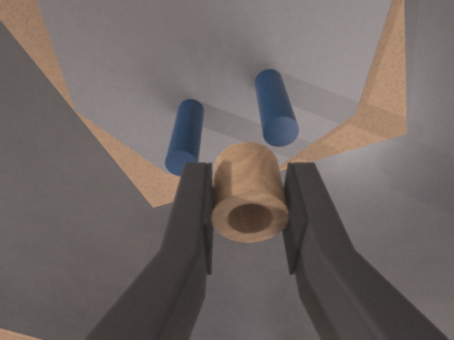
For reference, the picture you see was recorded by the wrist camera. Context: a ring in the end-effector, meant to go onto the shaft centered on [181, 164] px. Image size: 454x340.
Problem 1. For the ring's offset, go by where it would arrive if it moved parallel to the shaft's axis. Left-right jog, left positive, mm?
21 mm
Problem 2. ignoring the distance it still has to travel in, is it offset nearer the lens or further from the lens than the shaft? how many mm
nearer the lens, 7 mm
